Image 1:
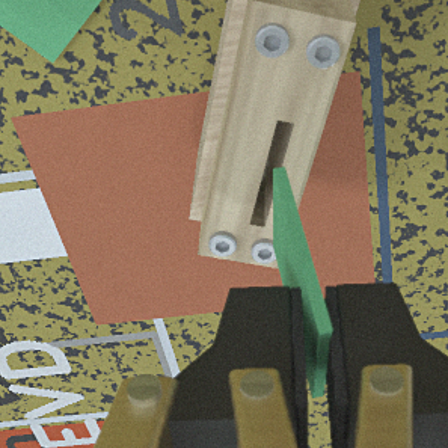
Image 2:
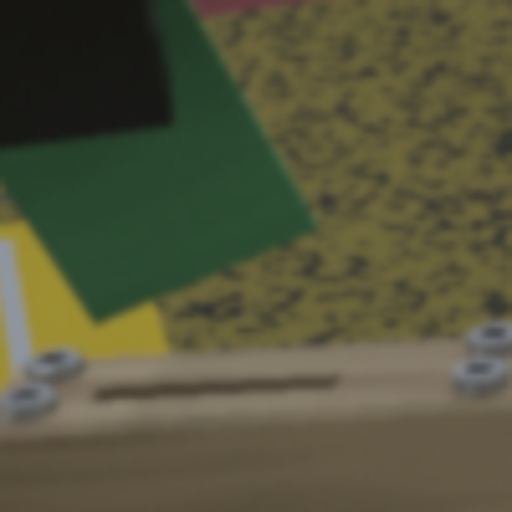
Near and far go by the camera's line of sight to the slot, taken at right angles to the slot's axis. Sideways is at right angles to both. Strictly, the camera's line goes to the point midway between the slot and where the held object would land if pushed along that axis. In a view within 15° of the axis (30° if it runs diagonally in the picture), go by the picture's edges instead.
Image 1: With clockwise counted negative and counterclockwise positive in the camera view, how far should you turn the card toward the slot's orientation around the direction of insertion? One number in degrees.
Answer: -15°
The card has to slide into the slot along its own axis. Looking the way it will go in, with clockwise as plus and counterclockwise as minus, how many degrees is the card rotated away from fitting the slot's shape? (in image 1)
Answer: -15°
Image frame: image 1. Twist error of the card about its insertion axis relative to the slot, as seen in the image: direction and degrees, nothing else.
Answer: counterclockwise 15°
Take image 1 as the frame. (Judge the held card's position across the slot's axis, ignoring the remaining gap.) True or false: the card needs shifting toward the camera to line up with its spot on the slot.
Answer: False
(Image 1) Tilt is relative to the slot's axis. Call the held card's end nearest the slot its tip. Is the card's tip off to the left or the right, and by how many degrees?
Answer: The left, 11°
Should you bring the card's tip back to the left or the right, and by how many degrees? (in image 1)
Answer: The right, 11°
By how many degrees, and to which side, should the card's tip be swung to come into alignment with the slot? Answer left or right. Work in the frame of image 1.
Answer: 11 degrees, right
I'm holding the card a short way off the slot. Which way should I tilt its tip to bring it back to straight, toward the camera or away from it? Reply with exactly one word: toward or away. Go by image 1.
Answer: away
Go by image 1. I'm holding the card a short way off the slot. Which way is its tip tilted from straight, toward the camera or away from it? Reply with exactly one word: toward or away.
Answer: toward
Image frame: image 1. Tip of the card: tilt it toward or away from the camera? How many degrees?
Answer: Away, 17°
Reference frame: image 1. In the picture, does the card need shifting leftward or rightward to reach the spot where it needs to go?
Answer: It needs shifting leftward.
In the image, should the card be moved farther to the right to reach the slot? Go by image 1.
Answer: No
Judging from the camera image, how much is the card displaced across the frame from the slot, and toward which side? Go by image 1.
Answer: 1.4 mm toward the right
